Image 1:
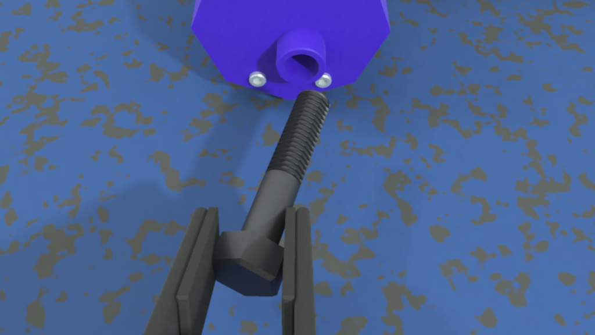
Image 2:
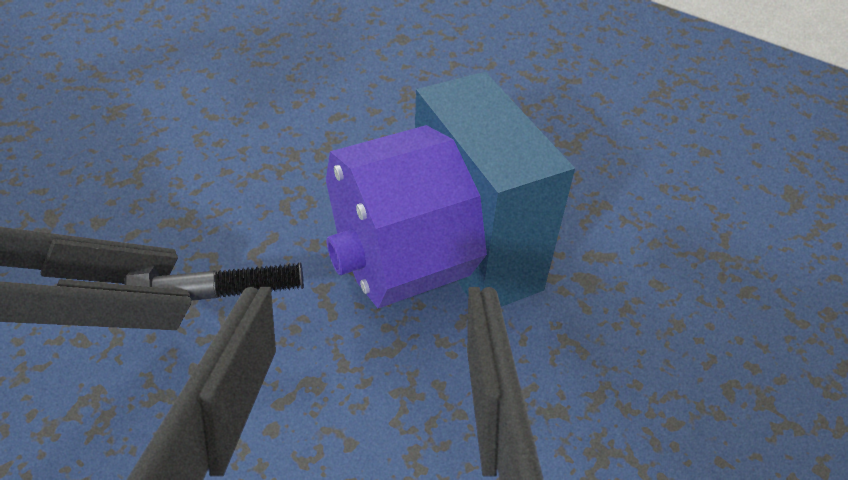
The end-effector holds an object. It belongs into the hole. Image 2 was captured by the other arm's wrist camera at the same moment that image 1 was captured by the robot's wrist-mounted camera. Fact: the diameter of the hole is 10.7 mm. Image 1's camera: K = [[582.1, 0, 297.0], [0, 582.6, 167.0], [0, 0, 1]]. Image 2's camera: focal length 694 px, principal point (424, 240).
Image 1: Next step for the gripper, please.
Swing the object's tail end 17° right, pivoting on its tip. Move the object 3.5 mm left and 0.8 mm toward the camera. Then guide it straight in.
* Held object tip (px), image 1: (313, 101)
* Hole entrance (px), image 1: (301, 67)
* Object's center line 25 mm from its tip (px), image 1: (287, 167)
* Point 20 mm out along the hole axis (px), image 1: (301, 117)
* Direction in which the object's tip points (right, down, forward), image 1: [0.29, -0.76, 0.58]
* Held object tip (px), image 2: (302, 275)
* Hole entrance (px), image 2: (333, 256)
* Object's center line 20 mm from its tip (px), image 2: (245, 281)
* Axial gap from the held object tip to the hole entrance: 13.1 mm
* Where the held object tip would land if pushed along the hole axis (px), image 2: (337, 264)
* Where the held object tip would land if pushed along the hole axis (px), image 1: (313, 69)

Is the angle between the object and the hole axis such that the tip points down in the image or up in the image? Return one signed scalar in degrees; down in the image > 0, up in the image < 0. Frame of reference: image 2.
12

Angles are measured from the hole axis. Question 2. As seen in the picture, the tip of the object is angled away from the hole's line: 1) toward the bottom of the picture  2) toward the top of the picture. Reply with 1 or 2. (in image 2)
1
